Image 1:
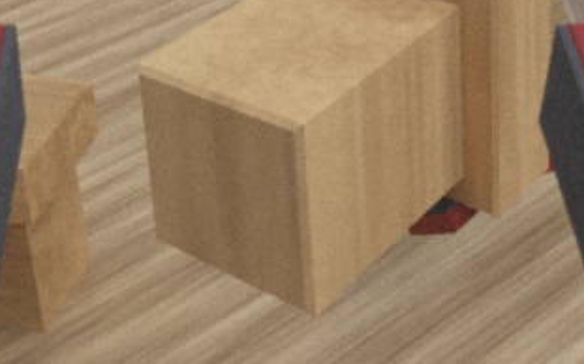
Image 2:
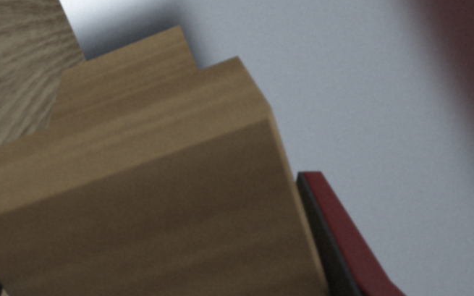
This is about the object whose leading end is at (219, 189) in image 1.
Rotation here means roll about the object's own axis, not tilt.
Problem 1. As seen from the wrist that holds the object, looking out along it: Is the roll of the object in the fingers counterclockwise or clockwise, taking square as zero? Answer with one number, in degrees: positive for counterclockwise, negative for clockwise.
22
